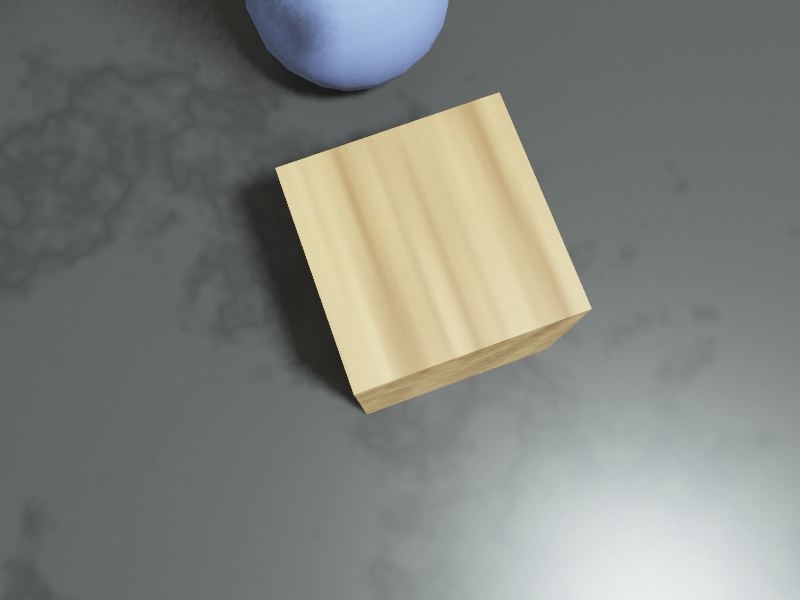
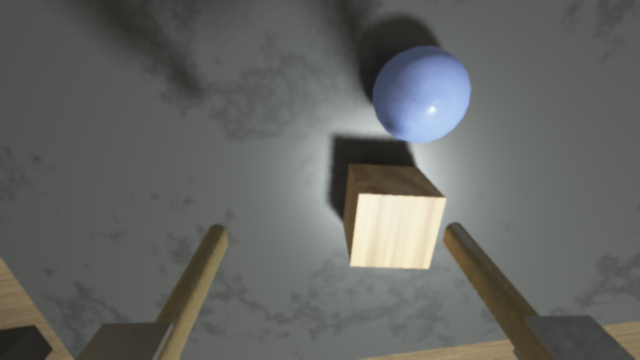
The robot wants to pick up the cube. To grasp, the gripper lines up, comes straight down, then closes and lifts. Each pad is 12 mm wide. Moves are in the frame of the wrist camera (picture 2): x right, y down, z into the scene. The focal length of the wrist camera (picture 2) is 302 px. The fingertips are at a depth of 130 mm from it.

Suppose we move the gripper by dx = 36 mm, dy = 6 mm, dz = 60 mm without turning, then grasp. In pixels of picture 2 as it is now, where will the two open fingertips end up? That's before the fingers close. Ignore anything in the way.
[315, 227] and [461, 226]

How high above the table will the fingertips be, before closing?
45 mm

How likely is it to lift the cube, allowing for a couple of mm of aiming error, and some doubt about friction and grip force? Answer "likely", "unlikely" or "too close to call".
likely
